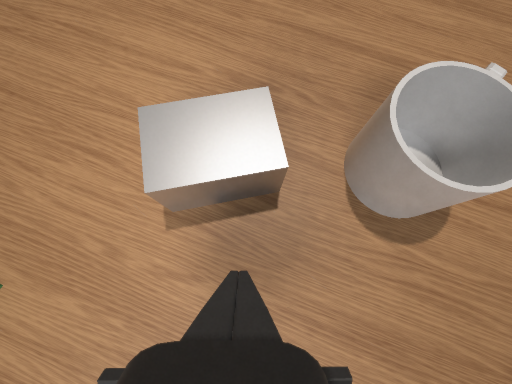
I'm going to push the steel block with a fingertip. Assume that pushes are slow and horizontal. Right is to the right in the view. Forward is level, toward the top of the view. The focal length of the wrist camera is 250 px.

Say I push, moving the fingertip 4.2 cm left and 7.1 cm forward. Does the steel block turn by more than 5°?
Yes

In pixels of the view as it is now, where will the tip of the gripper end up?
(188, 181)

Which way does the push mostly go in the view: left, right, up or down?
up

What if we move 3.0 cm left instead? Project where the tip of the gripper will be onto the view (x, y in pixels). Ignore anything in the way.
(196, 275)

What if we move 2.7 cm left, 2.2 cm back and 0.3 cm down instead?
(200, 307)

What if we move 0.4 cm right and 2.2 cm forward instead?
(245, 243)

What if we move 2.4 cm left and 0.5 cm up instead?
(204, 275)

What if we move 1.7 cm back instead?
(238, 300)
